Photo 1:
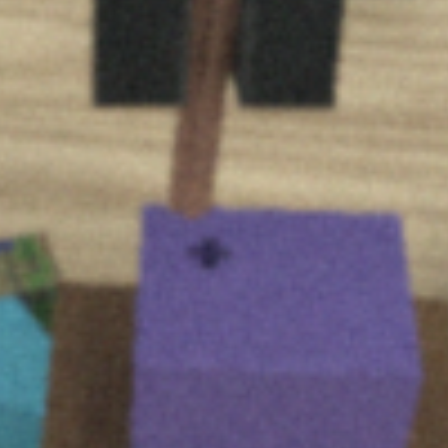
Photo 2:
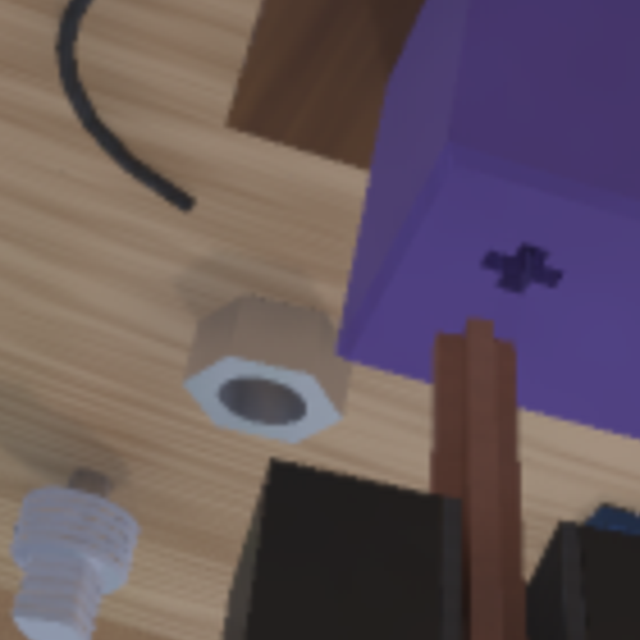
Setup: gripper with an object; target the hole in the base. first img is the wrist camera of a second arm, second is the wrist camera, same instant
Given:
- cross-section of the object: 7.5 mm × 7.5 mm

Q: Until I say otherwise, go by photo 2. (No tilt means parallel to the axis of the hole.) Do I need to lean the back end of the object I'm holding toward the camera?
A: No.
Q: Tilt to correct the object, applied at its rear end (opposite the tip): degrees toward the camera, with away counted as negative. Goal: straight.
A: -9°
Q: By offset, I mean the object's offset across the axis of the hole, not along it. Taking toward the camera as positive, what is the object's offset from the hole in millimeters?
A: 2 mm
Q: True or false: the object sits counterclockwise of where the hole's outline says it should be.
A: True.
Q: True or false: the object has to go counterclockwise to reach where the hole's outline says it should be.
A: False.
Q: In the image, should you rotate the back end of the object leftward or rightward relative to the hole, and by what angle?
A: Leftward, 6°
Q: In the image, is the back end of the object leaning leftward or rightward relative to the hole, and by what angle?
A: Rightward, 6°
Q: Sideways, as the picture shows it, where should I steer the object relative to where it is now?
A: Further right
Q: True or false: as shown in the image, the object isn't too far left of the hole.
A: False
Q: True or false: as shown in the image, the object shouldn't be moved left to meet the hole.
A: True
